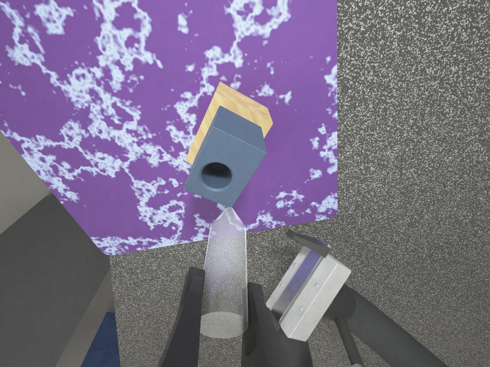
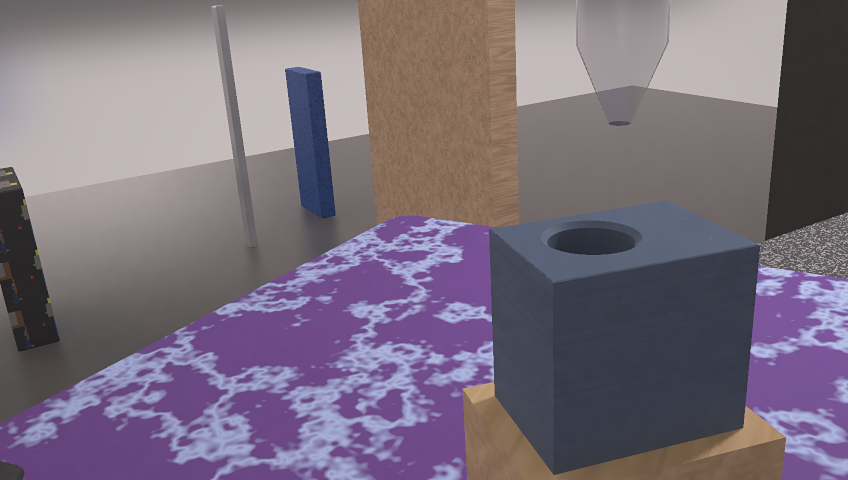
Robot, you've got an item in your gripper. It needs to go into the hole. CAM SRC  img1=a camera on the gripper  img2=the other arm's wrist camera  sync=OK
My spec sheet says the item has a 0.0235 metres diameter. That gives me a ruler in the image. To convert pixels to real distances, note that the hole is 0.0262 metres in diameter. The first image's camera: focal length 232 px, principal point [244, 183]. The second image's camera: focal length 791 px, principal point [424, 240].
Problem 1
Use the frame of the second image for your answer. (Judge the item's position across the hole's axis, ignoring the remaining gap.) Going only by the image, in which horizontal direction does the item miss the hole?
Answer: Rightward
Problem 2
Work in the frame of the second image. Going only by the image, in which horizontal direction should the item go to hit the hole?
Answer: Leftward
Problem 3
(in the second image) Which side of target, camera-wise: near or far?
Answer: Near.
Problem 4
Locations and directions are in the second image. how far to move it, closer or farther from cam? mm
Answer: farther, 11.2 mm
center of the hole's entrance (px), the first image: [216, 177]
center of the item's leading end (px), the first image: [229, 210]
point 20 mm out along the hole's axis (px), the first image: [214, 190]
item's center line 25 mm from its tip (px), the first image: [227, 235]
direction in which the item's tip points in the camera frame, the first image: [-0.01, -0.55, 0.84]
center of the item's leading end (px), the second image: [619, 123]
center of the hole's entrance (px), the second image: [591, 236]
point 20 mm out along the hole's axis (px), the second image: [592, 172]
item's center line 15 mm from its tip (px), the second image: [621, 66]
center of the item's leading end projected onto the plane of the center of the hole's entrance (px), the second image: [616, 250]
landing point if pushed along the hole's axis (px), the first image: [231, 182]
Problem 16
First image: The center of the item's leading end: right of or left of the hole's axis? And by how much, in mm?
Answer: 12.9 mm right
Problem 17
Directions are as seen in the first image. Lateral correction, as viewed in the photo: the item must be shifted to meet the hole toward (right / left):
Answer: Left
